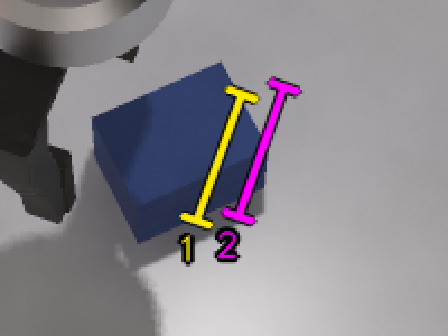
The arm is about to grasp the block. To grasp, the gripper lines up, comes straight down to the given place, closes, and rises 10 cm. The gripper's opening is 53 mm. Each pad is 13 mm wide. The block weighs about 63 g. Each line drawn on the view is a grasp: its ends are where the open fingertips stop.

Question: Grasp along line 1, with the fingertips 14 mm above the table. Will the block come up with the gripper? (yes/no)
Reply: no
